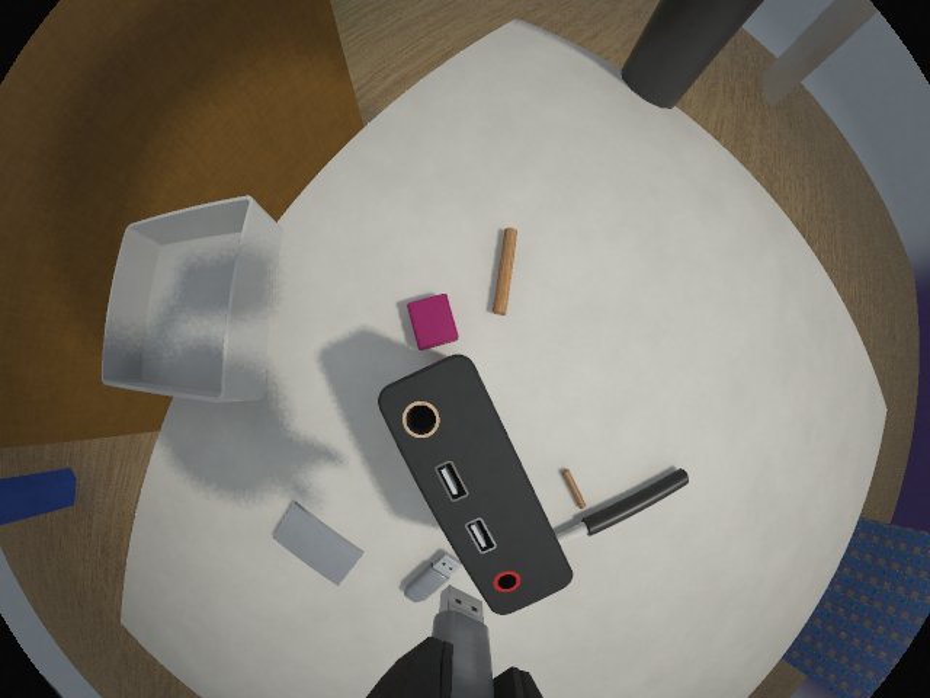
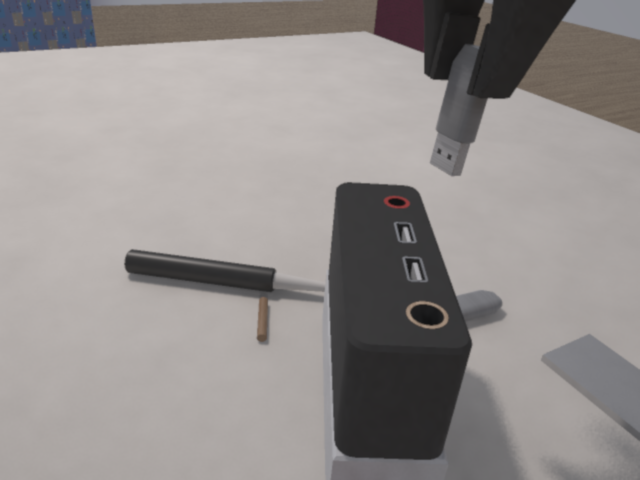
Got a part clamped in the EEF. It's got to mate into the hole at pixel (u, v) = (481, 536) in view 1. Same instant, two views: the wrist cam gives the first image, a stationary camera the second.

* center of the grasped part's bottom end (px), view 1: (461, 597)
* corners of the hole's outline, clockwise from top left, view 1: (466, 525), (480, 519), (495, 546), (482, 552)
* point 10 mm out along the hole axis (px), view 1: (484, 549)
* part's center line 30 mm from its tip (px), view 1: (460, 676)
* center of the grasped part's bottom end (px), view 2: (444, 169)
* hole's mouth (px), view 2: (404, 232)
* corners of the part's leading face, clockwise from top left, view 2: (429, 163), (438, 162), (461, 176), (451, 176)
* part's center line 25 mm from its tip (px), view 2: (465, 97)
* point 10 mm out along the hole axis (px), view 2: (409, 207)
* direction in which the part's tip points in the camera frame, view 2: [-0.16, 0.87, 0.46]
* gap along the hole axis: 22.5 mm
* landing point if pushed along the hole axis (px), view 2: (433, 225)
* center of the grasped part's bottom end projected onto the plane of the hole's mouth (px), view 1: (458, 561)

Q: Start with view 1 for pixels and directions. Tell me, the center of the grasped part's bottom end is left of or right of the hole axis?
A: left

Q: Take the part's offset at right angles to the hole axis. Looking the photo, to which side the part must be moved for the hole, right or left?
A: Right

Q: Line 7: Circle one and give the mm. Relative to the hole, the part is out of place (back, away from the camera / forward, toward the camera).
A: Back, away from the camera, 8.9 mm

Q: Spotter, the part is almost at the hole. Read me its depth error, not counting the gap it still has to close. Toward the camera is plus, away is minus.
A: -8.9 mm

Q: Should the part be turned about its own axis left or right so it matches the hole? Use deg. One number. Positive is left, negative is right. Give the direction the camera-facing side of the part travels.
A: -28.0

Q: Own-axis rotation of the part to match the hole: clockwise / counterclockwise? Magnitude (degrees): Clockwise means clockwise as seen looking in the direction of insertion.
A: clockwise, 28.0°

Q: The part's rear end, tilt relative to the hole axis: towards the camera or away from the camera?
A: away
